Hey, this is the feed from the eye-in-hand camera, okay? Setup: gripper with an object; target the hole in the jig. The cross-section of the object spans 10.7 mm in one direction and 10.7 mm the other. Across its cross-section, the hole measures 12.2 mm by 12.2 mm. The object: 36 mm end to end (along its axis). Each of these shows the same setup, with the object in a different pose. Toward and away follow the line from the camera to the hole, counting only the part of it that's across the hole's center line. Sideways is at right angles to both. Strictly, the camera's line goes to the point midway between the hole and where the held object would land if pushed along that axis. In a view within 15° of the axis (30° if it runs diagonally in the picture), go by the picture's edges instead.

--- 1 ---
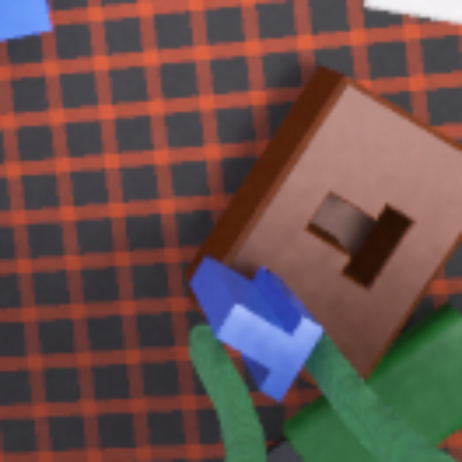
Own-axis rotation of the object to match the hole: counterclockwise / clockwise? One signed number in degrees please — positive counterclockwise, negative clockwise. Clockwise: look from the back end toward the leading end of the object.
-2
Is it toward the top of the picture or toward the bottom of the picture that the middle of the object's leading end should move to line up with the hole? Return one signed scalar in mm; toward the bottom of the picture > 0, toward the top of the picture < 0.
-8.8
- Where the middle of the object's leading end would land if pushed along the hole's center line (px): (228, 285)

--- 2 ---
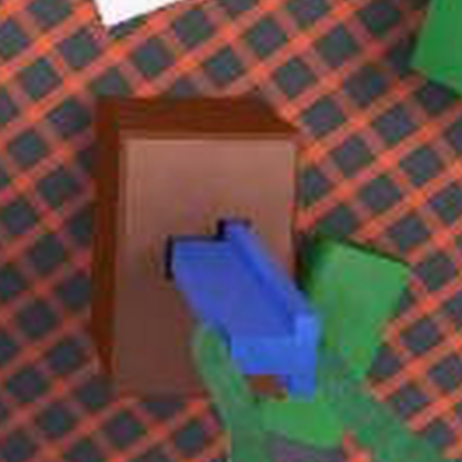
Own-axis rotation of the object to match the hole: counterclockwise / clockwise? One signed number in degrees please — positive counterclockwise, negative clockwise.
0
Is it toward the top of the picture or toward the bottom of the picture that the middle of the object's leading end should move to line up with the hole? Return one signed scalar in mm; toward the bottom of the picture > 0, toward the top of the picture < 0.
0.5
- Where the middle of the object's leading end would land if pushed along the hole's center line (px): (207, 255)

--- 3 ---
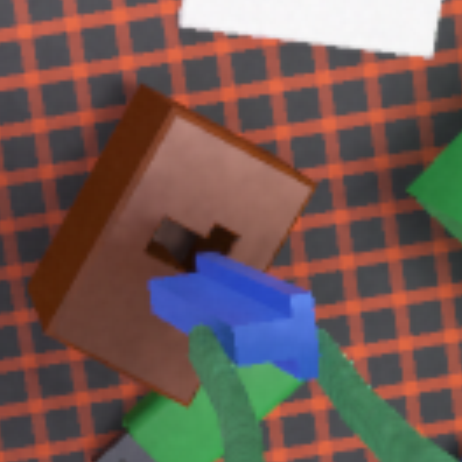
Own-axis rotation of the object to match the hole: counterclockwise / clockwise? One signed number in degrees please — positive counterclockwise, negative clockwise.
-35
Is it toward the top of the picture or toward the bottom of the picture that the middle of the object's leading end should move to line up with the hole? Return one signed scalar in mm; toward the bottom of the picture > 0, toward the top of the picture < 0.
-2.7
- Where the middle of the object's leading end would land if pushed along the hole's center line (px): (166, 268)

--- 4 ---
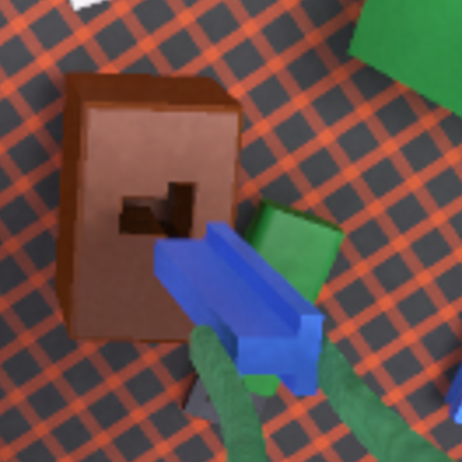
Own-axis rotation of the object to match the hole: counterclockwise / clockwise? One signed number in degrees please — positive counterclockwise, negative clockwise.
0
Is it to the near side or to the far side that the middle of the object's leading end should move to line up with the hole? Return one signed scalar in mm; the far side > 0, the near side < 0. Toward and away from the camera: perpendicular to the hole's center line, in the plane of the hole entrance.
1.3
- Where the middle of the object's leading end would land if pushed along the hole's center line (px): (158, 207)

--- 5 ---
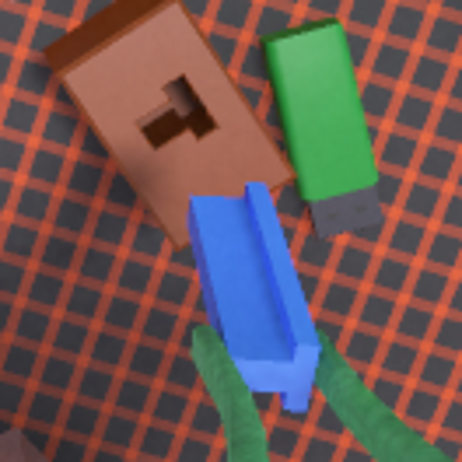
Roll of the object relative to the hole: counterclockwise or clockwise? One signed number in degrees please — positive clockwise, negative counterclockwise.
36
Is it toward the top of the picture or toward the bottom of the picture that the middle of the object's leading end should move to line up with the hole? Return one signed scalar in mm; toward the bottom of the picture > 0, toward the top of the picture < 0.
-1.6
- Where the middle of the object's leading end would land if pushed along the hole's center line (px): (160, 127)

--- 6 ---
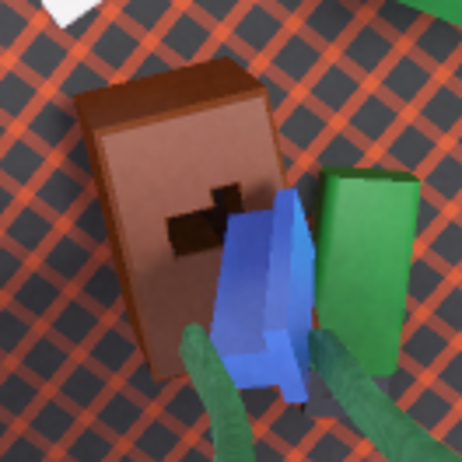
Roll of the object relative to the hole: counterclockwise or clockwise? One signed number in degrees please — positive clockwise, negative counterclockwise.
-4
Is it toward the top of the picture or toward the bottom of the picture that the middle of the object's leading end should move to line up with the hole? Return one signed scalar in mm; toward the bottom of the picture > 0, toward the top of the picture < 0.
2.7
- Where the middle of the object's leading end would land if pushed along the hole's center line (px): (259, 213)

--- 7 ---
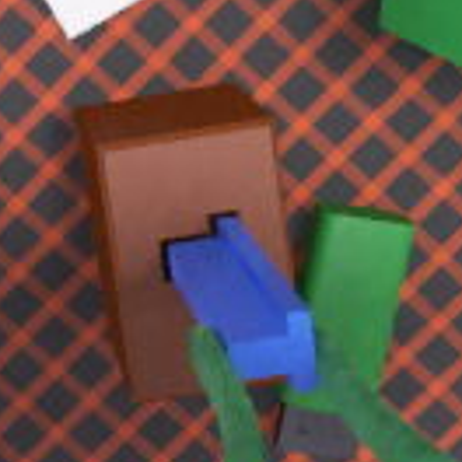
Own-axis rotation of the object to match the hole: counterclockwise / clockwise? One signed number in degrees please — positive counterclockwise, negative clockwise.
0
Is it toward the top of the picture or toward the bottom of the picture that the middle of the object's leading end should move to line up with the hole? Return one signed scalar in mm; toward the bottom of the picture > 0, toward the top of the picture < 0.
0.3
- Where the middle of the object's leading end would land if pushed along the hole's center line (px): (203, 253)
